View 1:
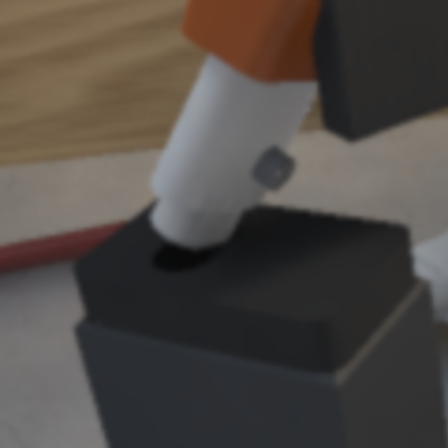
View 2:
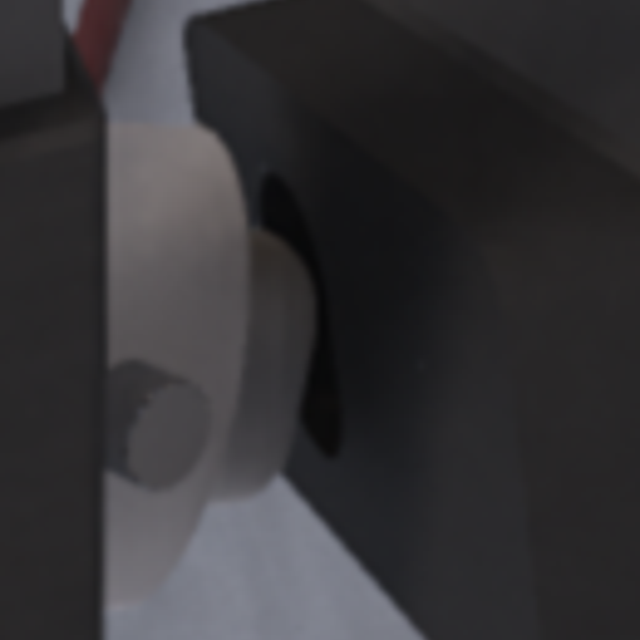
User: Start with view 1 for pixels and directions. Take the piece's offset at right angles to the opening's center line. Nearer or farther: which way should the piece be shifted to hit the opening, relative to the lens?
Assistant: Farther
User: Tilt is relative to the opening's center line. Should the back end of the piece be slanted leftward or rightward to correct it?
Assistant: It should be slanted leftward.
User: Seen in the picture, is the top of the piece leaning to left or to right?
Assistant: right
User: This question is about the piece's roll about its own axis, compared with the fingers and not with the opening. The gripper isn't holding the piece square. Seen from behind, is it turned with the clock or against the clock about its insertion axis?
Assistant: It's turned against the clock.
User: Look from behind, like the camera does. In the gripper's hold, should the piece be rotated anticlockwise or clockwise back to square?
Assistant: It should be rotated clockwise by 31 degrees.
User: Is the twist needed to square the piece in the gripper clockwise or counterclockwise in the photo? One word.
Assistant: clockwise
